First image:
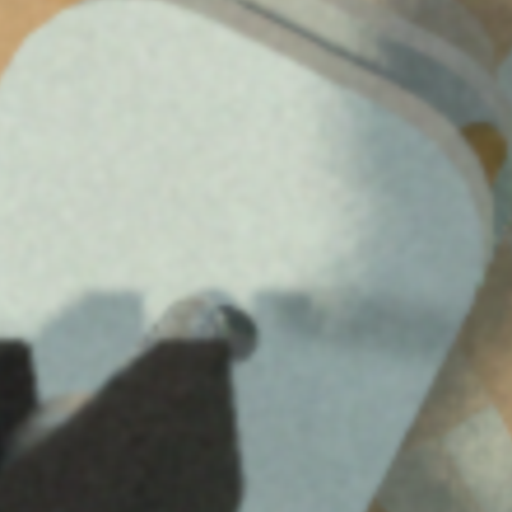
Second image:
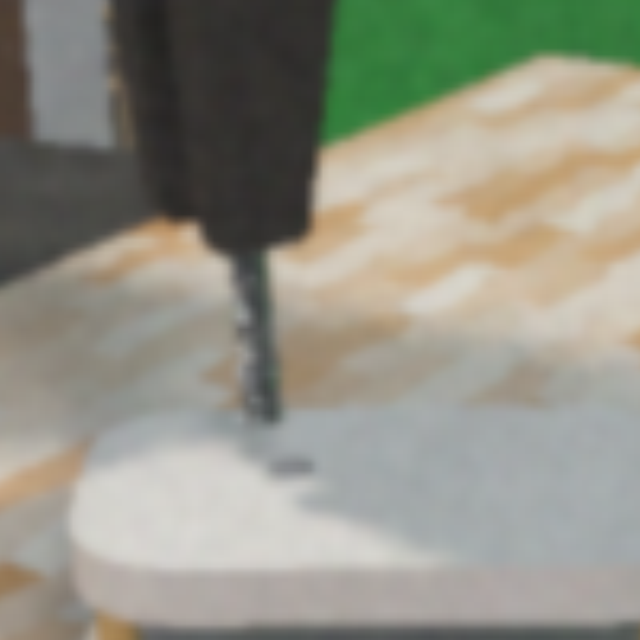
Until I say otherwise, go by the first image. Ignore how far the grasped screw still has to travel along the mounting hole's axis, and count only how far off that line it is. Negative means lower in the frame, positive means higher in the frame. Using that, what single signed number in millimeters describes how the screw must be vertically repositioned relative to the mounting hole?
-3.4 mm
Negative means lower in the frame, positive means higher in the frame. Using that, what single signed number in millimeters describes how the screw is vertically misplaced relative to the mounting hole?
+3.4 mm
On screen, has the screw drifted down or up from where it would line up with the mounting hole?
Up
